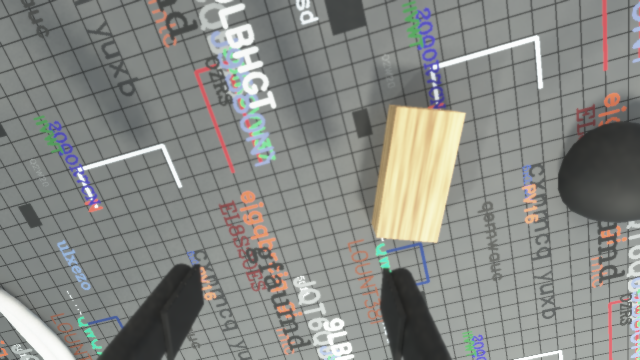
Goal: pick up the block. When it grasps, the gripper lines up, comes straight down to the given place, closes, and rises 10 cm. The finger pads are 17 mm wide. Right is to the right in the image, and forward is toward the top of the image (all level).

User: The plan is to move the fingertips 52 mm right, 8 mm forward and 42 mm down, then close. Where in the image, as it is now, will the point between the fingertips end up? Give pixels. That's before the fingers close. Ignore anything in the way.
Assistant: [405, 219]

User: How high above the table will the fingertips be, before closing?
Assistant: 6 mm

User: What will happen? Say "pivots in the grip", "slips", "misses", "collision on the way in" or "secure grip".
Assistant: secure grip

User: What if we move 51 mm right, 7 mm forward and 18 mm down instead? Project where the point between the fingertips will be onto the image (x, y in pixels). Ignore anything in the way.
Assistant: [417, 245]

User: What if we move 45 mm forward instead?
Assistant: [288, 168]
